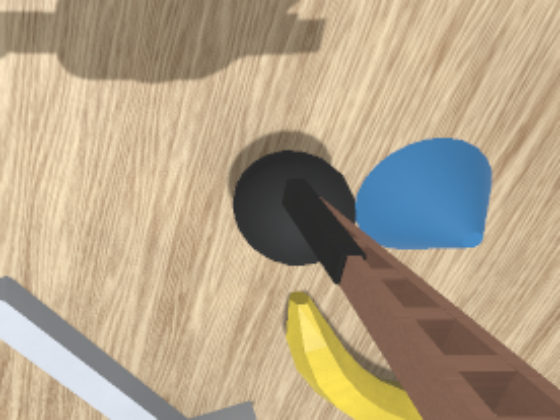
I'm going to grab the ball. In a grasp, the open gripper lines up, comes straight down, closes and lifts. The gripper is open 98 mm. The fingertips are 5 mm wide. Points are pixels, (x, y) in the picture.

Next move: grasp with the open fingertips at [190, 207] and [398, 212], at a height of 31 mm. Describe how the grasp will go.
It's held firmly, and lifts cleanly.
